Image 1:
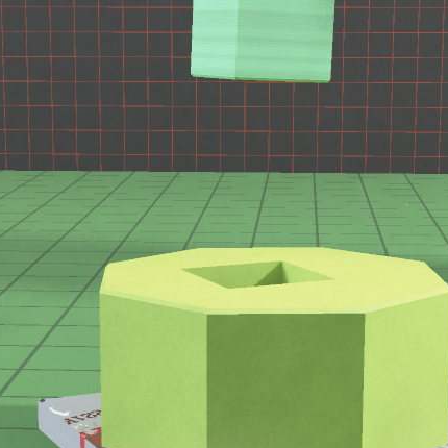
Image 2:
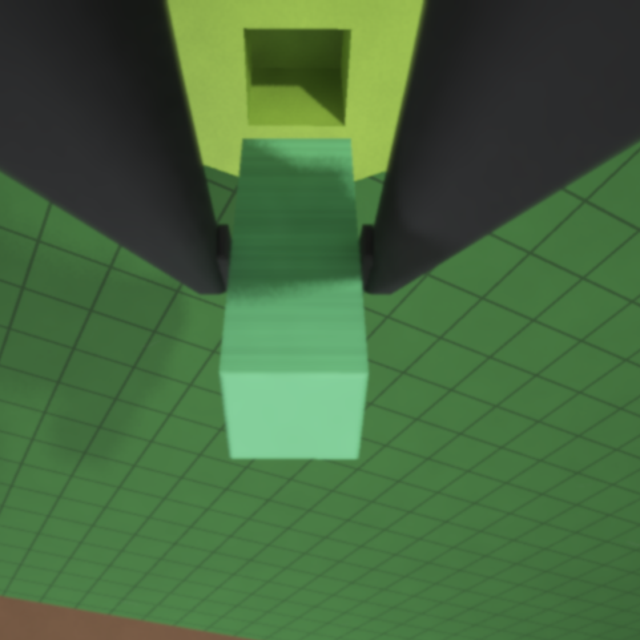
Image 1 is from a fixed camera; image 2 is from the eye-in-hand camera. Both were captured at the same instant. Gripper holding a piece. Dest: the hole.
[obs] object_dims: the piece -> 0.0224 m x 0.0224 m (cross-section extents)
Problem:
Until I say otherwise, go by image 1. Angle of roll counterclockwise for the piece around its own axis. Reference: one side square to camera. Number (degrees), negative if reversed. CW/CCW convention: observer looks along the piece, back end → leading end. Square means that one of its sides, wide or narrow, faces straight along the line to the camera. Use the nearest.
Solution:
27
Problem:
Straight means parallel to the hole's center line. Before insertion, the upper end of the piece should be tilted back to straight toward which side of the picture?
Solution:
Left
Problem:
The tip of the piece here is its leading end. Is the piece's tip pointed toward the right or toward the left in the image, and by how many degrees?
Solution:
Toward the left, 2°
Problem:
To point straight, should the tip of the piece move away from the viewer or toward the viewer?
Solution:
away
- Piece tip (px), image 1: (259, 79)
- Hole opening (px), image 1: (256, 274)
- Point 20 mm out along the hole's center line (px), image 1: (257, 183)
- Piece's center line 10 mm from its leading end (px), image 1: (261, 32)
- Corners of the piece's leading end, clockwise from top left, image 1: (193, 76), (280, 79), (326, 82), (235, 79)
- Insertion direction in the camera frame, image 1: [0.00, 0.98, 0.21]
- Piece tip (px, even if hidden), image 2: (296, 183)
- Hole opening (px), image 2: (297, 80)
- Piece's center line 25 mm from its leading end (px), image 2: (295, 258)
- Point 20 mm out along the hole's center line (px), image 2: (297, 125)
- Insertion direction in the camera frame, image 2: [0.00, -0.80, 0.60]
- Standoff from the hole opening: 42 mm
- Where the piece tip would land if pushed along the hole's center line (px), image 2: (296, 78)
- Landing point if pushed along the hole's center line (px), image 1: (257, 273)
